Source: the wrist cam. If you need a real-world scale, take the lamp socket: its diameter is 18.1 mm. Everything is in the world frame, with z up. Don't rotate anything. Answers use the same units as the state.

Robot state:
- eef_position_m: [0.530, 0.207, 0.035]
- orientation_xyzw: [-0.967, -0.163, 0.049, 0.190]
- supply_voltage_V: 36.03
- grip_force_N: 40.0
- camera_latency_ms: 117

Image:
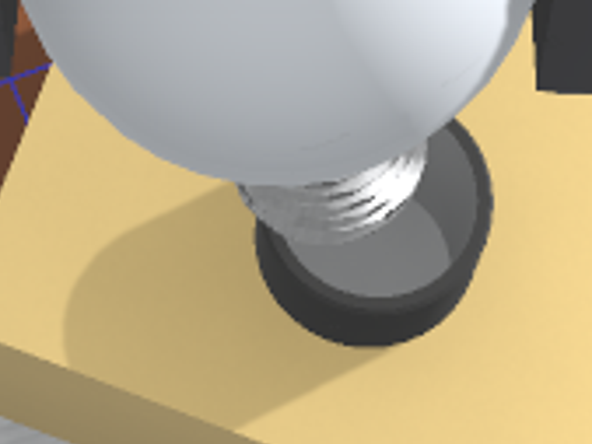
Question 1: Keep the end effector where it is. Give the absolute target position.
[0.530, 0.207, 0.035]
